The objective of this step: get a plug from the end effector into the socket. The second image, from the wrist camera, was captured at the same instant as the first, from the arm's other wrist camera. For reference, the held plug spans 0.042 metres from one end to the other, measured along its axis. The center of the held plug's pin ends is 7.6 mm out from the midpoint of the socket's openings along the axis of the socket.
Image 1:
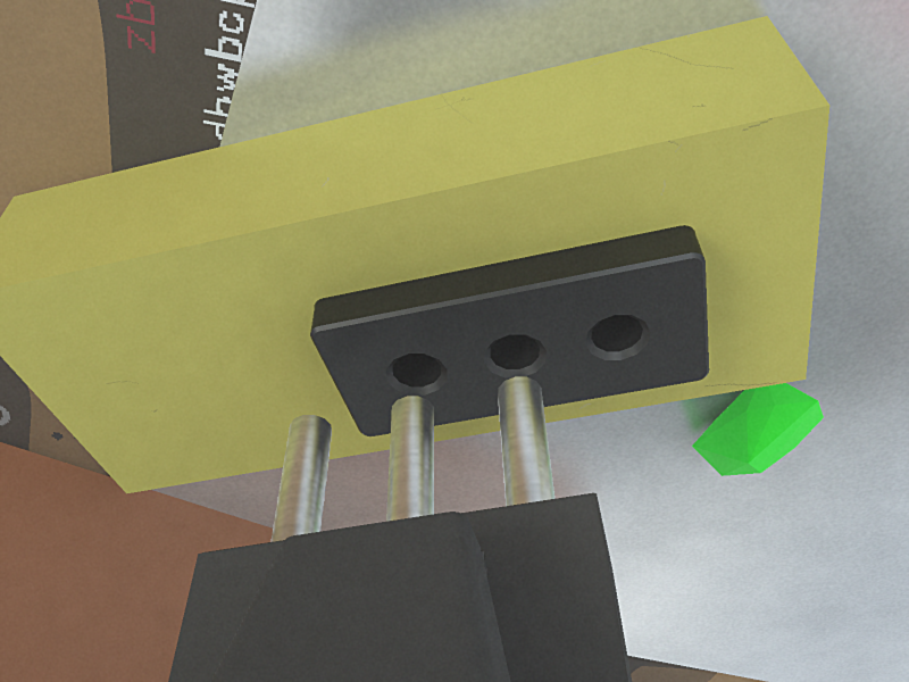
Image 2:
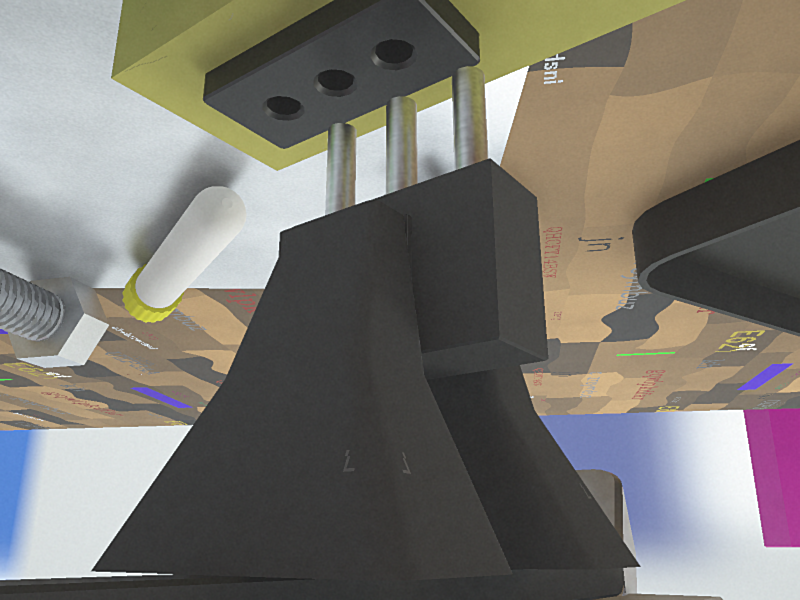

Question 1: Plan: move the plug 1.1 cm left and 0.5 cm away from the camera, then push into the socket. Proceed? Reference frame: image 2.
Yes. It's already straight, so go ahead.
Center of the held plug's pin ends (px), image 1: (412, 410)
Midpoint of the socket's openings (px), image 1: (515, 356)
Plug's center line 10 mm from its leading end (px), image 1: (411, 484)
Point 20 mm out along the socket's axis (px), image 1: (529, 499)
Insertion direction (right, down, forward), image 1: [-0.01, -0.70, 0.71]
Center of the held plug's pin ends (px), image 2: (401, 105)
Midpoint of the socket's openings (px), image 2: (335, 83)
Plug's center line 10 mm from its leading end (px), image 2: (401, 162)
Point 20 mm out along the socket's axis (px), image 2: (332, 192)
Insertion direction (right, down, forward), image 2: [0.00, -0.95, 0.32]
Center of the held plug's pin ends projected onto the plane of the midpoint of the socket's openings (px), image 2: (401, 64)
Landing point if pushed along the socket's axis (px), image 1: (414, 360)
